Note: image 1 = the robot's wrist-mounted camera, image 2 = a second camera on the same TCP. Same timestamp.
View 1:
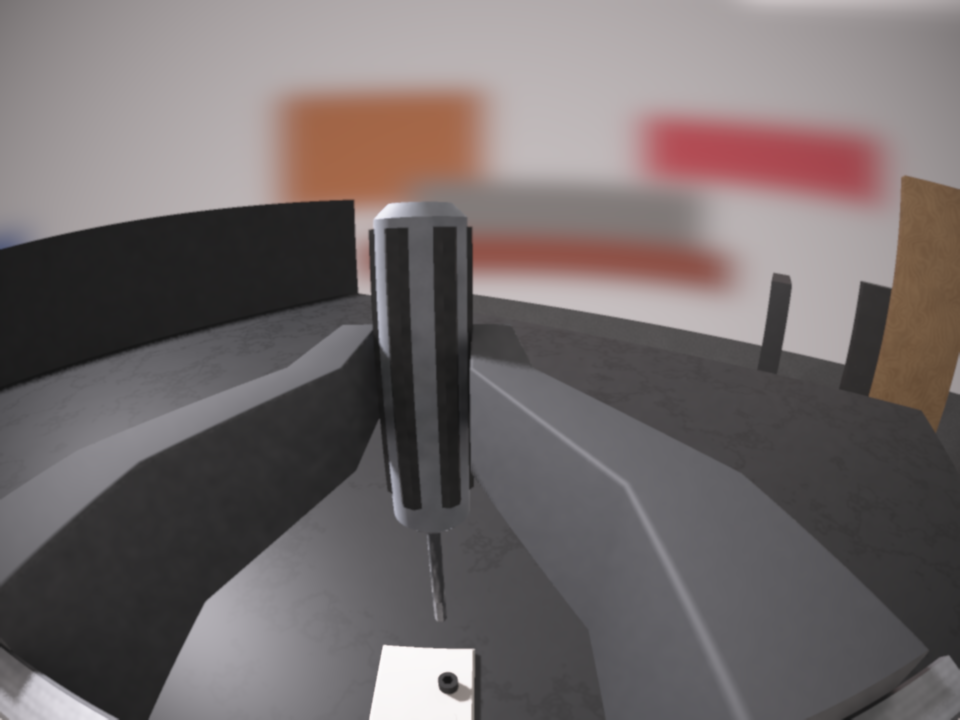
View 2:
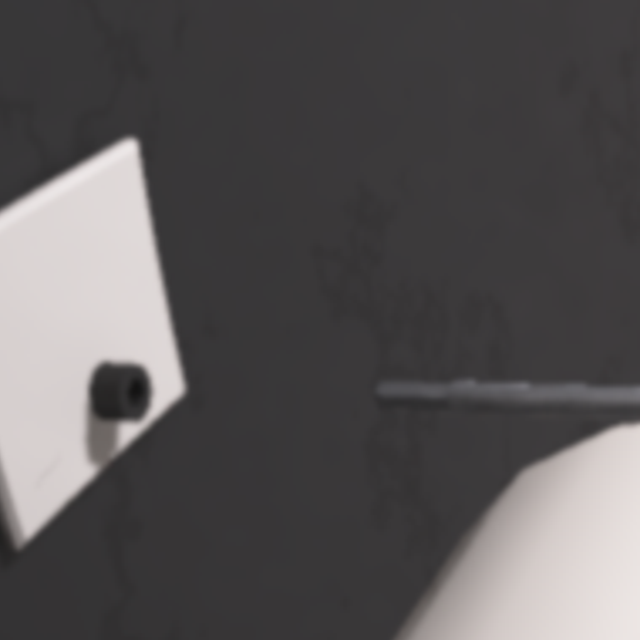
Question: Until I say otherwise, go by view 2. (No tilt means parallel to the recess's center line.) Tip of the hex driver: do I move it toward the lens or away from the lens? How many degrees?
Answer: Away from the lens, 2°
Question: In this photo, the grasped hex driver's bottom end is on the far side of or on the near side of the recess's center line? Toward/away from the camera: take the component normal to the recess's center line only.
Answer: far side
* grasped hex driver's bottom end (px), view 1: (440, 618)
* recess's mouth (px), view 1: (447, 679)
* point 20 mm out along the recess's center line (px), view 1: (444, 652)
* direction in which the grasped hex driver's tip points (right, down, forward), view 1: [0.00, 0.96, 0.29]
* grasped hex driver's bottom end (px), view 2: (380, 395)
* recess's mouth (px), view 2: (136, 393)
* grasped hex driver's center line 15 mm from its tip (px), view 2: (491, 399)
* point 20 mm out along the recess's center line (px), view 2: (259, 403)
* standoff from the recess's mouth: 36.5 mm
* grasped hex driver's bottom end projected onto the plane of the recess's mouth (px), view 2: (147, 379)
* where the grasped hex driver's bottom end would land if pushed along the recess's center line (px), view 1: (446, 673)
